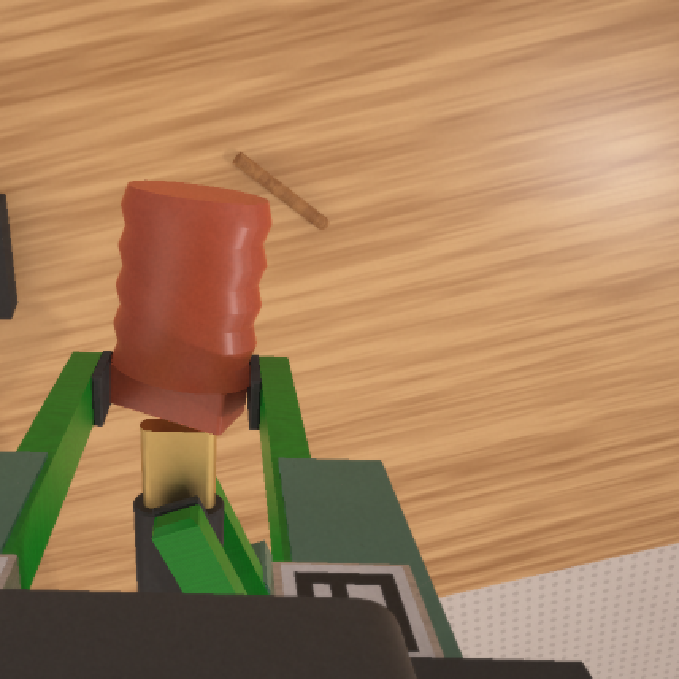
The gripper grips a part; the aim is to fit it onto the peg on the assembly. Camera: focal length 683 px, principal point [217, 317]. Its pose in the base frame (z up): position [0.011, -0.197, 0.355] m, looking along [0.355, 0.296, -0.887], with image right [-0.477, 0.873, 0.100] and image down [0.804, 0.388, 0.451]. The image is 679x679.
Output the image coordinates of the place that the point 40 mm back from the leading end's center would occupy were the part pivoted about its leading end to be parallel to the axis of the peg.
[175, 240]
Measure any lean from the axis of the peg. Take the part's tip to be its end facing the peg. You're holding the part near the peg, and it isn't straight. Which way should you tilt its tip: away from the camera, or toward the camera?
away
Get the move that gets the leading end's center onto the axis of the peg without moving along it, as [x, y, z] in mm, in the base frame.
[-0.1, 0.2, 1.8]
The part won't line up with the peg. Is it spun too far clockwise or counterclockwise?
It's spun 24° too far clockwise.
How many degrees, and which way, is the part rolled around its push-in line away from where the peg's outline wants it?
24° clockwise.
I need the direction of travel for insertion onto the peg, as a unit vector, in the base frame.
[0.89, 0.46, 0.00]
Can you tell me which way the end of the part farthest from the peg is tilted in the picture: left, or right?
Right
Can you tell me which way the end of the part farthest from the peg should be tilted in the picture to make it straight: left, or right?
Left
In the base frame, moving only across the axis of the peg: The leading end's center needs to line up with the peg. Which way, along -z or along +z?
+z
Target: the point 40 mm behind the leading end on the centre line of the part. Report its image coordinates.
[193, 233]
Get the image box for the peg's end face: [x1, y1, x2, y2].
[140, 418, 216, 432]
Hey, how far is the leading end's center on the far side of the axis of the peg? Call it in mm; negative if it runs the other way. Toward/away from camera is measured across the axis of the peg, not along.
1.7
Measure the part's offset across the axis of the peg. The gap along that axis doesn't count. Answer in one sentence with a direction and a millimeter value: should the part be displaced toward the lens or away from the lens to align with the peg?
It should be displaced 1.7 mm toward the lens.
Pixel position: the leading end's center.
[176, 406]
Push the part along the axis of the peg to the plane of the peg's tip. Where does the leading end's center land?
[177, 420]
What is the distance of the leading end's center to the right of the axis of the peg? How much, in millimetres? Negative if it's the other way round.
-0.3
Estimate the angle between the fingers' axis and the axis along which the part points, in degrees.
91 degrees
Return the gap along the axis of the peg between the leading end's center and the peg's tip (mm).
3.8 mm
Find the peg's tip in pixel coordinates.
[178, 425]
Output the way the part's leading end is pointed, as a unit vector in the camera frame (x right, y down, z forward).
[-0.10, 0.95, 0.31]
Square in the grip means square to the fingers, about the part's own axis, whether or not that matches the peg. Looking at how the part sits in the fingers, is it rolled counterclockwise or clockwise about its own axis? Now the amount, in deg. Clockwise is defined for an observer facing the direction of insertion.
Clockwise, 23 degrees
